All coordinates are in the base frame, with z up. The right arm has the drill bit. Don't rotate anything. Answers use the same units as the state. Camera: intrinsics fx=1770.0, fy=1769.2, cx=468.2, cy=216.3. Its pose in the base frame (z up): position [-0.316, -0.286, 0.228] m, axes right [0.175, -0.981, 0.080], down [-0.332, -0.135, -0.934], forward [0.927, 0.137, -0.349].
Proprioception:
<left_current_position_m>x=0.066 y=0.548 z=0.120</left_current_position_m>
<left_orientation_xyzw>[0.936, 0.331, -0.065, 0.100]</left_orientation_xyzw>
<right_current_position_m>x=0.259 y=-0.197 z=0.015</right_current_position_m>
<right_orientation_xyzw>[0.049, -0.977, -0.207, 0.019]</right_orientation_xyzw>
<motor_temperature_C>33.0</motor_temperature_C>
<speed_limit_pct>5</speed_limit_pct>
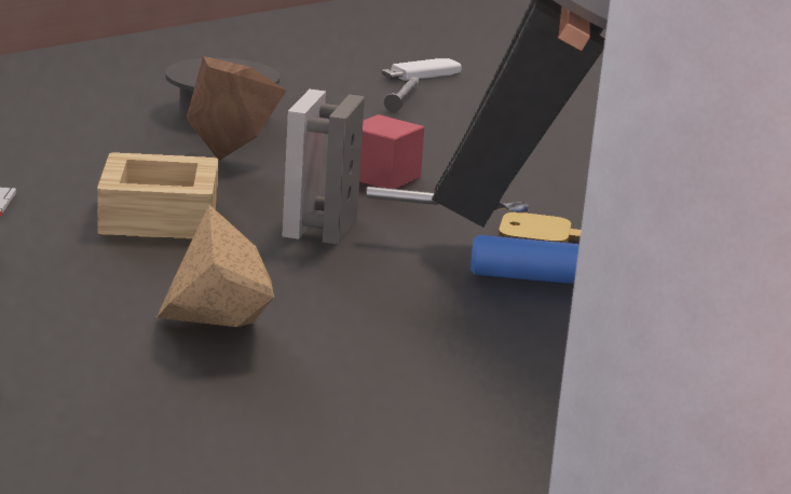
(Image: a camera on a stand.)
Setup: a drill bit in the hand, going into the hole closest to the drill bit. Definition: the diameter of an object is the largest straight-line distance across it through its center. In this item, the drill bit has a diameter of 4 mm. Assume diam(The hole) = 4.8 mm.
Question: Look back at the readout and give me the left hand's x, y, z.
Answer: x=0.066 y=0.548 z=0.120
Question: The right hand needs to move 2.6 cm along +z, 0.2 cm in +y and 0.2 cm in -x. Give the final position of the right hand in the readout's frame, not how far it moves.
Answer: x=0.257 y=-0.195 z=0.041
